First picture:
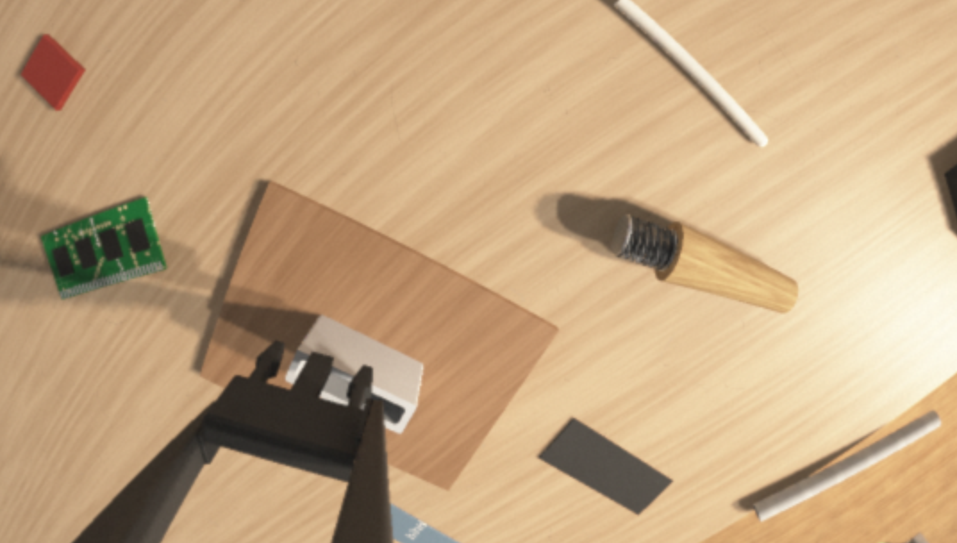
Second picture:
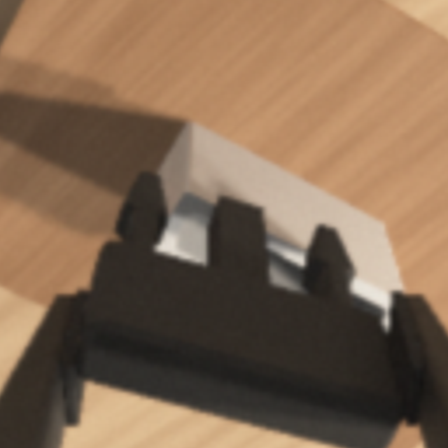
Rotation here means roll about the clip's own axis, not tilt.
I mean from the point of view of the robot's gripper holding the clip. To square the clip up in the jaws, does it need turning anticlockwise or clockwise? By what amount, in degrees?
Anticlockwise, 18°
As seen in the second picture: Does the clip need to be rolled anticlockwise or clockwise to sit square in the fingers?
Anticlockwise
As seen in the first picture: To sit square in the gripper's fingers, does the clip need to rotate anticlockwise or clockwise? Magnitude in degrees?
Anticlockwise, 18°
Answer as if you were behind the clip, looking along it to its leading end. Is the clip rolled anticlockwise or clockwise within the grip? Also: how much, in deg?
Clockwise, 18°
